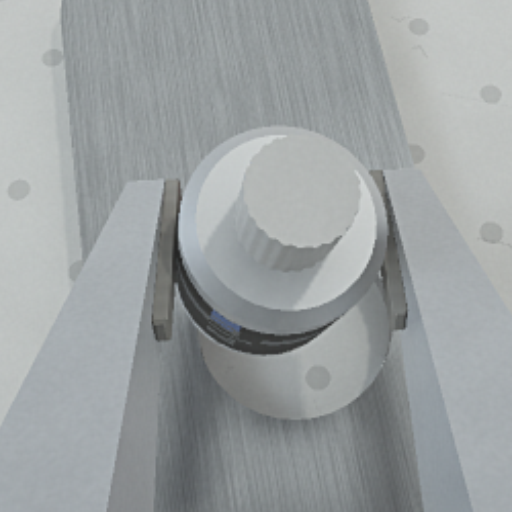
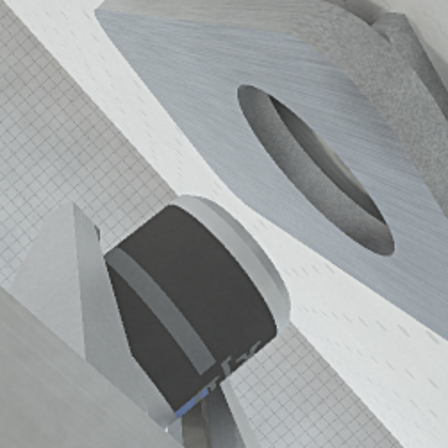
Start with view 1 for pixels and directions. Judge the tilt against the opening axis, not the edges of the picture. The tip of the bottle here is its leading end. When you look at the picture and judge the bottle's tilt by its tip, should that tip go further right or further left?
The tip should go further right.
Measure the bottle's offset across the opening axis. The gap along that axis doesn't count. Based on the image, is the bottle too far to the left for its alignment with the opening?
Yes
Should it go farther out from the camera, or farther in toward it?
Farther in toward the camera, 3.5 mm.
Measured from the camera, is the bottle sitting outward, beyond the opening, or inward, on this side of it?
Outward
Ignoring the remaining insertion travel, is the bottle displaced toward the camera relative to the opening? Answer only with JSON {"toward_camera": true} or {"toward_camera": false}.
{"toward_camera": false}
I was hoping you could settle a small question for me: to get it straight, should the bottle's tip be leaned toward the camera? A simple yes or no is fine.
Yes
